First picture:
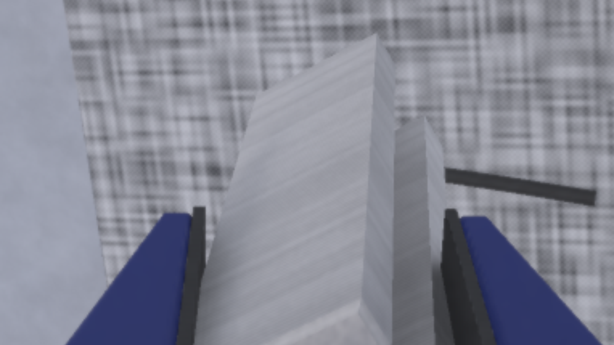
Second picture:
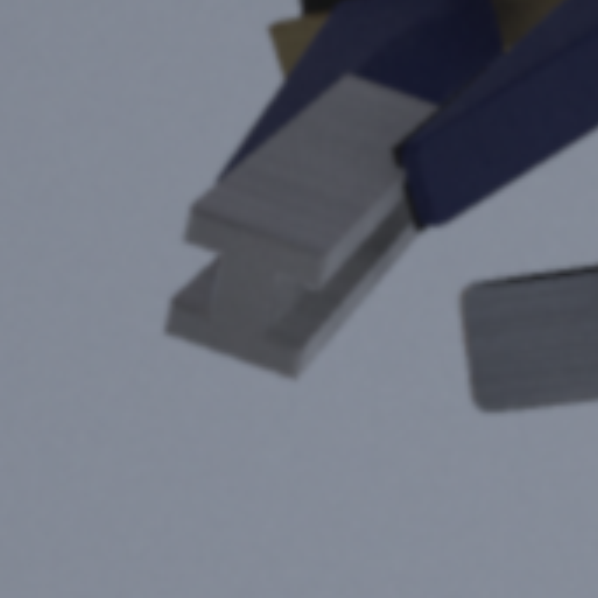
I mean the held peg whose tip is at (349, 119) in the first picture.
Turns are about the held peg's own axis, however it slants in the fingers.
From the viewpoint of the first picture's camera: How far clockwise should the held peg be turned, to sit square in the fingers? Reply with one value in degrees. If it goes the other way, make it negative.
31

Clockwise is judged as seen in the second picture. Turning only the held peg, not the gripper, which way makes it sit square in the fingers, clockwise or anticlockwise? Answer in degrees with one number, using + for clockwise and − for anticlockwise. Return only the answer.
-31
